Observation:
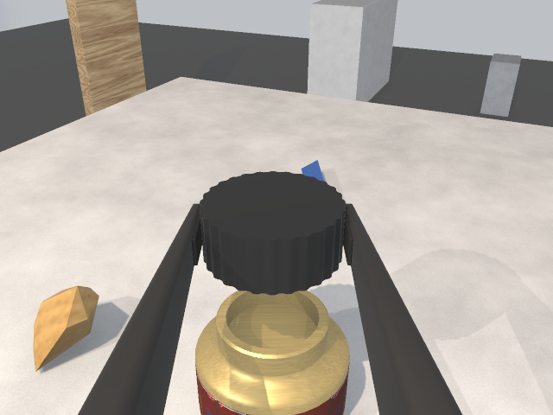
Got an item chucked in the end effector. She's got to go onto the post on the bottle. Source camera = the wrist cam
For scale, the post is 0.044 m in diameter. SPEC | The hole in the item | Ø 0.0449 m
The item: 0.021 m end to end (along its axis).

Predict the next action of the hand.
It's lined up and straight, so slide it straight on.
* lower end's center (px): [272, 252]
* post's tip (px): [272, 315]
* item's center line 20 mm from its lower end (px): [272, 203]
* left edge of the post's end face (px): [218, 315]
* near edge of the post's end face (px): [272, 355]
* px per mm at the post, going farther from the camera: 1.7
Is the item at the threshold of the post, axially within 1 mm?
no
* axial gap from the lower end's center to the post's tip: 29.2 mm
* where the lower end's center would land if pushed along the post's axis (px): [272, 314]
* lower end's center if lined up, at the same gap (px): [272, 252]
